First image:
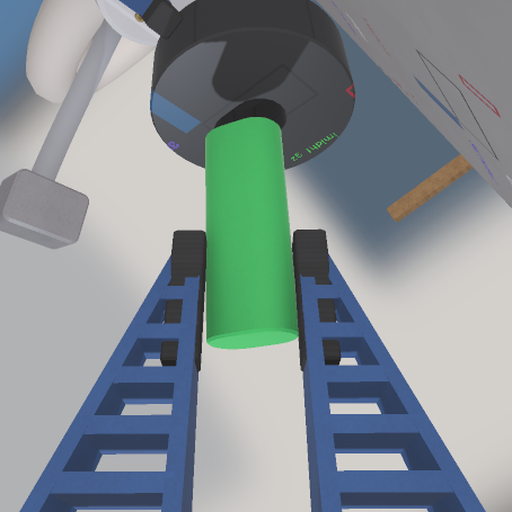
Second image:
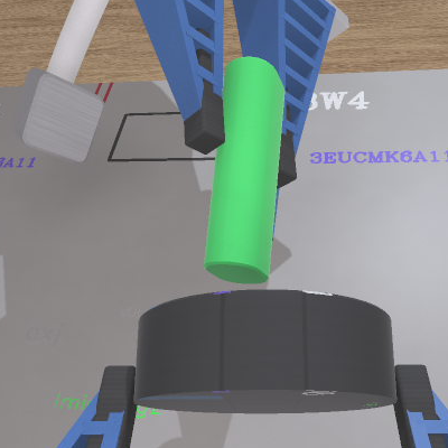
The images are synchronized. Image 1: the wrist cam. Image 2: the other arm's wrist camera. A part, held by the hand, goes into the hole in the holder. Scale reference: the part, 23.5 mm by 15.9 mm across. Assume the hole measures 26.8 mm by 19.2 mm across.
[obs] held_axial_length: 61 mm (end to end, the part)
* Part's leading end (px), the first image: [242, 135]
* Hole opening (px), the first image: [250, 125]
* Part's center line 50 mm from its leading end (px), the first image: [250, 296]
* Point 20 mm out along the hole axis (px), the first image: [253, 171]
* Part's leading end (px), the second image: [236, 274]
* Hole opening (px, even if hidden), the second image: [276, 322]
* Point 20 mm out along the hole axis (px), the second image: [275, 251]
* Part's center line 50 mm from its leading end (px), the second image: [252, 113]
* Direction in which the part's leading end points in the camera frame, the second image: [-0.09, 0.98, -0.16]
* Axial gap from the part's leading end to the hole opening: 0.015 m
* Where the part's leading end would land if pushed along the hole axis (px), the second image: [236, 327]
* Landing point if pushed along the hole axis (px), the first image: [240, 99]
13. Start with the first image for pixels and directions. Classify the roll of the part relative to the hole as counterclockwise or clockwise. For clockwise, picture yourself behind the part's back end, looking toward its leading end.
Clockwise
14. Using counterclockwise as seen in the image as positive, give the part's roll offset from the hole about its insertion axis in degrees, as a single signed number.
-18
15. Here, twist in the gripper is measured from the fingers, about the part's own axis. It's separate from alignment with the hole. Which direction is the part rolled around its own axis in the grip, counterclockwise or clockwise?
Counterclockwise
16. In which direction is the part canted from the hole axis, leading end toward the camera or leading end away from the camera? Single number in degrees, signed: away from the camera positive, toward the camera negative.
-8
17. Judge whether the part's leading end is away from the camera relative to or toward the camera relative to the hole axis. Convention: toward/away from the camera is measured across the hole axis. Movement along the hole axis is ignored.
Toward
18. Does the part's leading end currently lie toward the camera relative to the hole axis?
Yes
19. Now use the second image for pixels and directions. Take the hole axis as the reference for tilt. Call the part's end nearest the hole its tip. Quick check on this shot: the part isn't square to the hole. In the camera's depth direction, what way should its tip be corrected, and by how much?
Toward the camera, 6°
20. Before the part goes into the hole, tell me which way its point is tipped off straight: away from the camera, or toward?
Away
